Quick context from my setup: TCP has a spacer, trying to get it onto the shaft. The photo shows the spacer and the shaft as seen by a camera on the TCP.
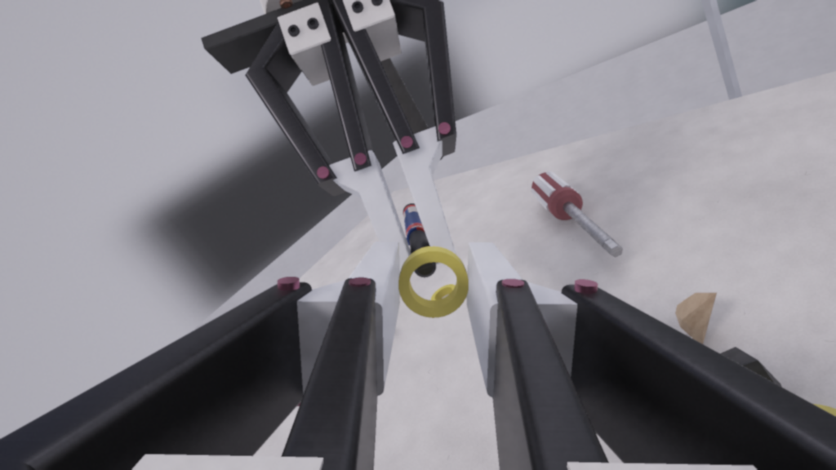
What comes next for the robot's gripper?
Tilt the spacer's tail end 5 degrees right, pivoting on its leading end. Then push it straight on.
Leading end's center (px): [433, 278]
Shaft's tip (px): [425, 267]
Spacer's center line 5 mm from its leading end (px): [433, 283]
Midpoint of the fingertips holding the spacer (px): [433, 274]
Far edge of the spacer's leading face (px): [441, 309]
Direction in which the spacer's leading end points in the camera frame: [0.02, -0.22, 0.97]
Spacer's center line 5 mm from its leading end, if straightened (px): [434, 283]
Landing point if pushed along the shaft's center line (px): [429, 264]
